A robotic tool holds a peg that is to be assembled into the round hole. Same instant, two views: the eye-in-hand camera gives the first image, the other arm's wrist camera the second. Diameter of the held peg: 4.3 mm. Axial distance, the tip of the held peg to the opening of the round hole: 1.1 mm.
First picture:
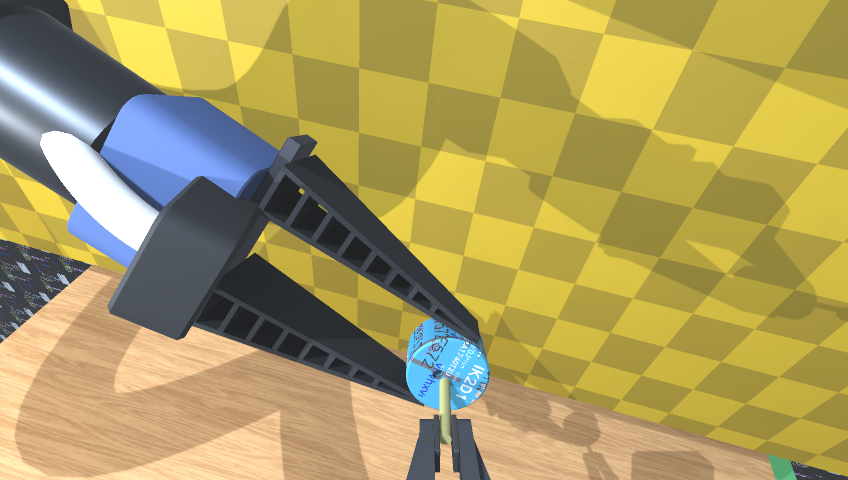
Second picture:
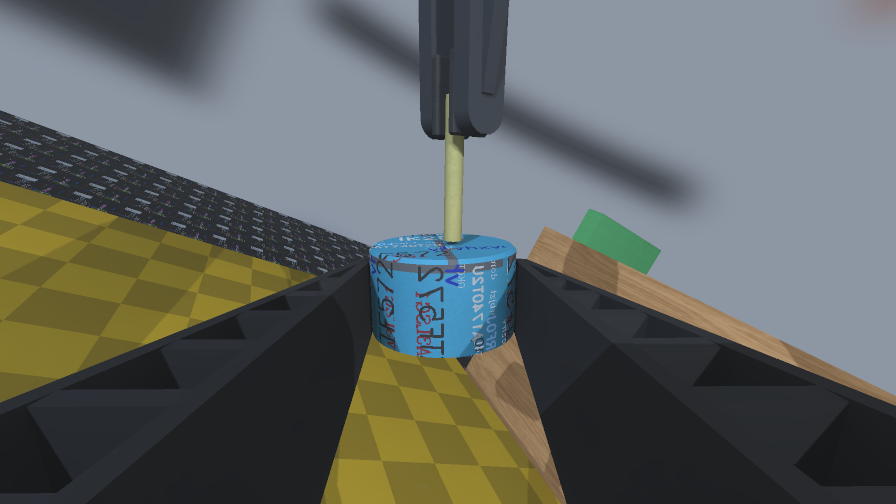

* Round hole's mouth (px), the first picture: [438, 374]
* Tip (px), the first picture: [444, 382]
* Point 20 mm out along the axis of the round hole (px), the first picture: [439, 406]
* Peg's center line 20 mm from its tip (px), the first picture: [445, 414]
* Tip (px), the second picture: [452, 239]
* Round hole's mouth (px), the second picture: [450, 247]
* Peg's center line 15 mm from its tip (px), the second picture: [453, 176]
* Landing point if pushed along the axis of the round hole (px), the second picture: [452, 244]
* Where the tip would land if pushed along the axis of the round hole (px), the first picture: [444, 380]

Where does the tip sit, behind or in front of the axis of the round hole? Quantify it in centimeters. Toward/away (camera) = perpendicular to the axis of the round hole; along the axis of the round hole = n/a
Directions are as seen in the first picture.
0.29 cm behind

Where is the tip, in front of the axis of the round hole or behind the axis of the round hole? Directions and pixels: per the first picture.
Behind

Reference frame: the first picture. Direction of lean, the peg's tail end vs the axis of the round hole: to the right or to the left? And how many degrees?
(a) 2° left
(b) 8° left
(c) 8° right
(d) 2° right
a

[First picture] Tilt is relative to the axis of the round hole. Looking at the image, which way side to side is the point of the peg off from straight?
Right

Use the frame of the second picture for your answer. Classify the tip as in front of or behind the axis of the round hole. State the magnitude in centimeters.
0.39 cm behind

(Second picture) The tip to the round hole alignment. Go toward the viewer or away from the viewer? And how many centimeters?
0.39 cm toward

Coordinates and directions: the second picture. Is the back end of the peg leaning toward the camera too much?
Yes

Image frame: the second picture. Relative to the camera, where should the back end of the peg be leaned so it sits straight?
Away from the camera
